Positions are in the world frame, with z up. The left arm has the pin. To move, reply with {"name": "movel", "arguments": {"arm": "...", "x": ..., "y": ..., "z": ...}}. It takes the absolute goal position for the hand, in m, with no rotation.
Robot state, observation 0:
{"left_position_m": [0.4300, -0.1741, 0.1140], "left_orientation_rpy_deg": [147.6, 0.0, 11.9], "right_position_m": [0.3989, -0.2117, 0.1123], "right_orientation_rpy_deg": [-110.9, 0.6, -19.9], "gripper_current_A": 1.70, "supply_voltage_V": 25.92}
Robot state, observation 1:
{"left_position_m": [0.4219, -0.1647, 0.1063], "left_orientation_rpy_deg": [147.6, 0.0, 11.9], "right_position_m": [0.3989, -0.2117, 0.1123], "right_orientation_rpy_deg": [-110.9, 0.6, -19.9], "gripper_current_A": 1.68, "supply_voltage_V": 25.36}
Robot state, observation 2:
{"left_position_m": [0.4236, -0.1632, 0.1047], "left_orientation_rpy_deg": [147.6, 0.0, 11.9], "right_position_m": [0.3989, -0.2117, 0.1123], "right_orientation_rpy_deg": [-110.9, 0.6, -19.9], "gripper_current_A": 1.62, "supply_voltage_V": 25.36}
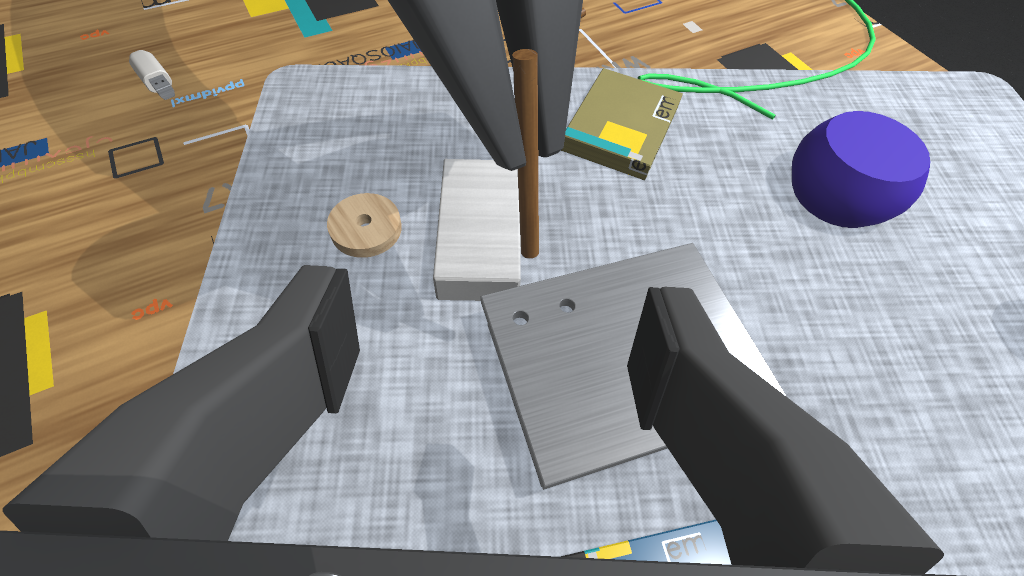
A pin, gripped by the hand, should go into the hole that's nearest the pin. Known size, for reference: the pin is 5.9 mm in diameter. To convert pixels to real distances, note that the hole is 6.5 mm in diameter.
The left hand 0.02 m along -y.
{"name": "movel", "arguments": {"arm": "left", "x": 0.4236, "y": -0.1832, "z": 0.1047}}
